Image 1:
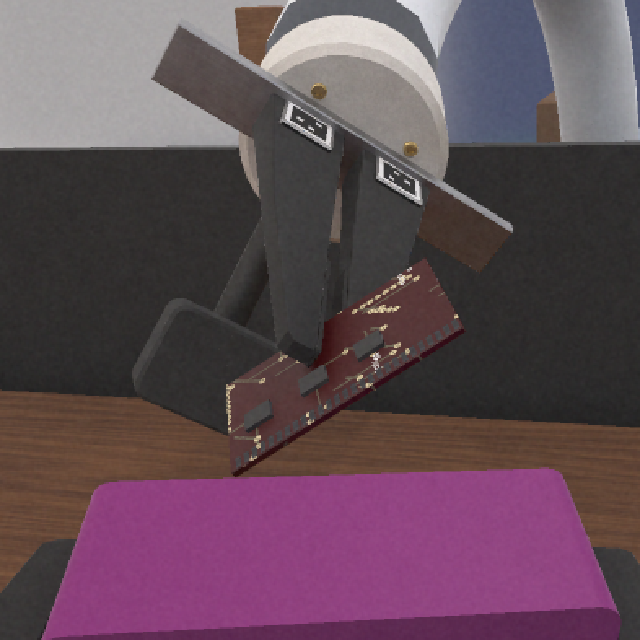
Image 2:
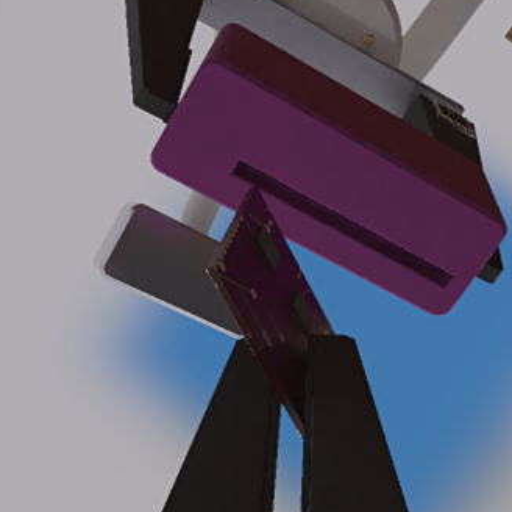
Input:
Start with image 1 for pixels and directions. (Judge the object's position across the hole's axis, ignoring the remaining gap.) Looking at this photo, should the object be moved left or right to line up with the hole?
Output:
It should be moved right.
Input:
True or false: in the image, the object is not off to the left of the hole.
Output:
False
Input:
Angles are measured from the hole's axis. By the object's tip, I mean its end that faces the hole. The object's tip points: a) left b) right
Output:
b
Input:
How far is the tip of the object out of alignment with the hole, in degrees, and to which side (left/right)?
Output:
6 degrees, right
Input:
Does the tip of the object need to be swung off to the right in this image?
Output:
No.
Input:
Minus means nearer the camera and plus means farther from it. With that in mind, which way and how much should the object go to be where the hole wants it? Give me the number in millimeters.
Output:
+6.6 mm
